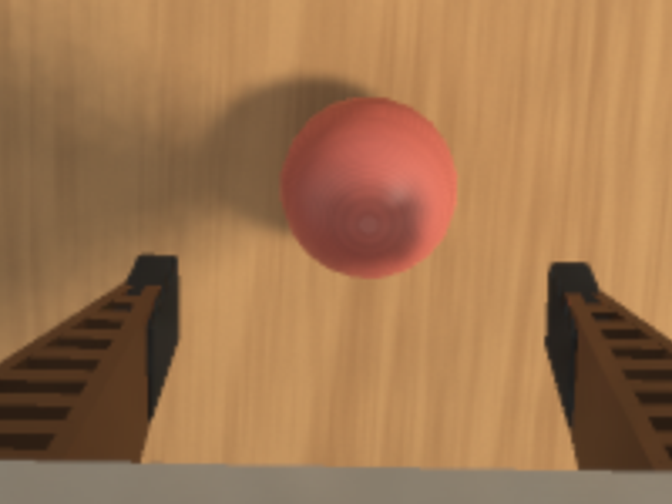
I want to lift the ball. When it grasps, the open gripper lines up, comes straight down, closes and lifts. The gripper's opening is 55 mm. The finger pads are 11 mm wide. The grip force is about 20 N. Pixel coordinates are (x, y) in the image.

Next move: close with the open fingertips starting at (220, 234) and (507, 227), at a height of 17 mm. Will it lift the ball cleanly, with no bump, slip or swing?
Yes.
